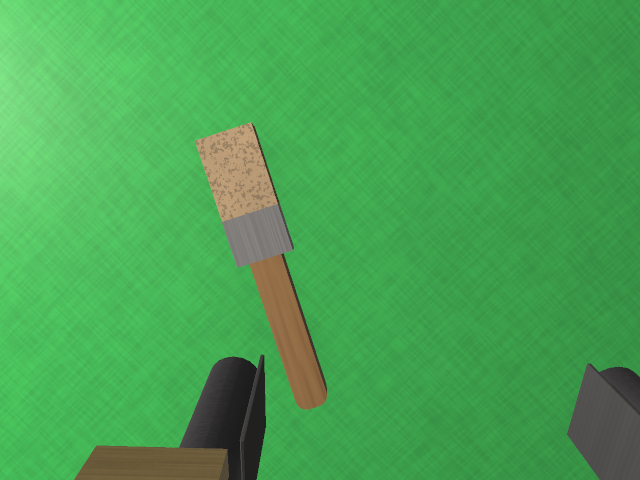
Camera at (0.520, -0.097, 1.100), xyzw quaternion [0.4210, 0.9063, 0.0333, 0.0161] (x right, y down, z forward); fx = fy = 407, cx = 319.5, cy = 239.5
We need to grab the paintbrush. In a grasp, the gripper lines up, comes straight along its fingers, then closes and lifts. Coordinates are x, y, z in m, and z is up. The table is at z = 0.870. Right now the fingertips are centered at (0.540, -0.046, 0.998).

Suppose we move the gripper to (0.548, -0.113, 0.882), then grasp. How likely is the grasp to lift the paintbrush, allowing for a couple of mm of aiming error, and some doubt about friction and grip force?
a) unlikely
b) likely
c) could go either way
c
